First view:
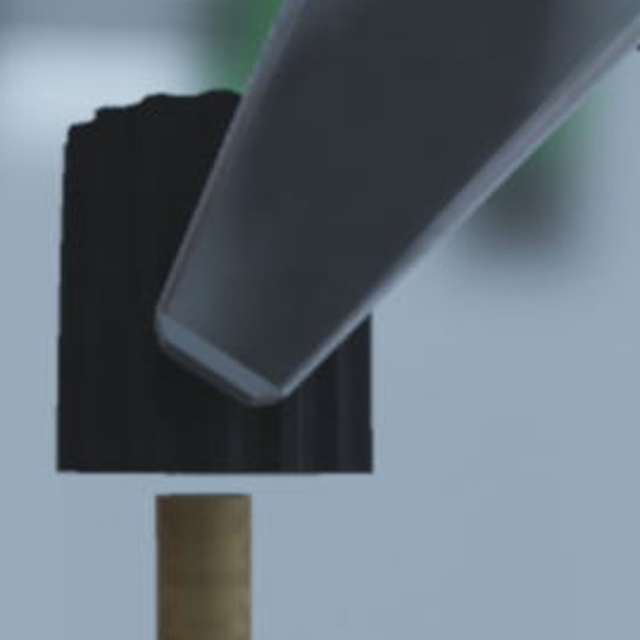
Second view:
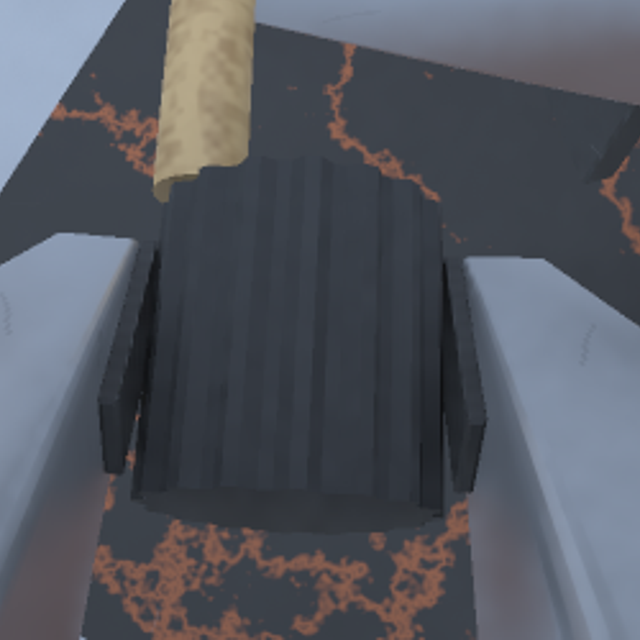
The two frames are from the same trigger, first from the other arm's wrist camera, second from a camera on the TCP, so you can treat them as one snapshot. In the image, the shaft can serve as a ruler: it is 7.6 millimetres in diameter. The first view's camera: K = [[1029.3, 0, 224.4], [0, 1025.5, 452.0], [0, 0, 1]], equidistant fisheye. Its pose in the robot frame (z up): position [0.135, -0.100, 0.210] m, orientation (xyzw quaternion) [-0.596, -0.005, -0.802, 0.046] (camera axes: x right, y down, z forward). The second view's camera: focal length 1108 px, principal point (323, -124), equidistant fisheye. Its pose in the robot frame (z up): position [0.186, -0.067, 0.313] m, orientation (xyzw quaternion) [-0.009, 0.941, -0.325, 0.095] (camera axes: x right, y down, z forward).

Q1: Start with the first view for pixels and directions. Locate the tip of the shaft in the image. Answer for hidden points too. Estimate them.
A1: (203, 494)
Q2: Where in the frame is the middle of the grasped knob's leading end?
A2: (214, 473)
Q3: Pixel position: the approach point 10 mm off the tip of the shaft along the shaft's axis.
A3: (203, 367)
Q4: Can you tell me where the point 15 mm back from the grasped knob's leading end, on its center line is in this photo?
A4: (215, 263)
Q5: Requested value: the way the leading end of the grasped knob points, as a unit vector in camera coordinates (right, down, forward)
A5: [0.00, 1.00, -0.03]
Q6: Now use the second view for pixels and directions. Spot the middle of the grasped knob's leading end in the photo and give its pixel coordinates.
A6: (303, 217)
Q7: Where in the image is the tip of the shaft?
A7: (199, 194)
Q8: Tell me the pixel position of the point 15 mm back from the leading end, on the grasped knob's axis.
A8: (293, 397)
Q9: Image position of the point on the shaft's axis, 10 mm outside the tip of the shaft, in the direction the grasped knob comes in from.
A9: (192, 310)
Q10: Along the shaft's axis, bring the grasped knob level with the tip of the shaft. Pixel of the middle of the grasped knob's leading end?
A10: (303, 196)
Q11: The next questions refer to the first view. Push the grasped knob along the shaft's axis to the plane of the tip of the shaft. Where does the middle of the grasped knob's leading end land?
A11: (214, 500)
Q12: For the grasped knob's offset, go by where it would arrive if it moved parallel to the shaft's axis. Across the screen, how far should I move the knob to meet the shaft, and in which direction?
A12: 1 mm to the left
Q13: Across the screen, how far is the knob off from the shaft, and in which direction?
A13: 1 mm to the right
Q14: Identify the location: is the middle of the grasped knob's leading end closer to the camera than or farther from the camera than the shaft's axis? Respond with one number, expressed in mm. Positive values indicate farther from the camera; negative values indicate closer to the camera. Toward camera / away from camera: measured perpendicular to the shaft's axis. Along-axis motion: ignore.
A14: -8
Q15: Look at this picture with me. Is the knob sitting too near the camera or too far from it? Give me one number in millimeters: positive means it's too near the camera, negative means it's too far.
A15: +8 mm
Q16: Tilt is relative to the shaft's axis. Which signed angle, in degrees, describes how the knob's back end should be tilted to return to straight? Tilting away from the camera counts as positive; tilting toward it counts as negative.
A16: -2°
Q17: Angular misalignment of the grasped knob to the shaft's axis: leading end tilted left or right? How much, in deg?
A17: 0°
